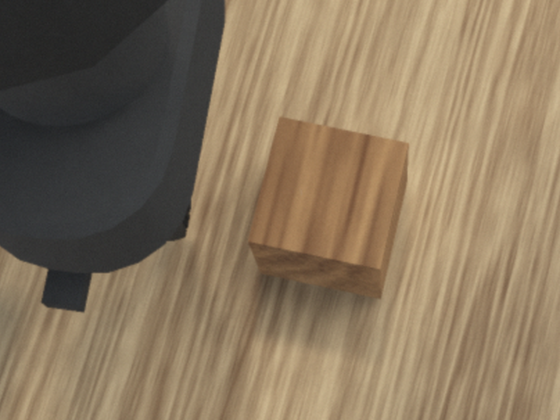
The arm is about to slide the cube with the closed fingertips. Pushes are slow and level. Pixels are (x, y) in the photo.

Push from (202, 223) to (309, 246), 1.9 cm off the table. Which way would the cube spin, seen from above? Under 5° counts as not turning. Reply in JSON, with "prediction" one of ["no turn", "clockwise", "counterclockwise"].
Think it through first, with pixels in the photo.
In the photo, it goes mostly right.
The center of mass is at (331, 210).
The push's line passes below the center of mass.
Pushing right, below the center of mass, turns it counterclockwise.
Answer: {"prediction": "counterclockwise"}
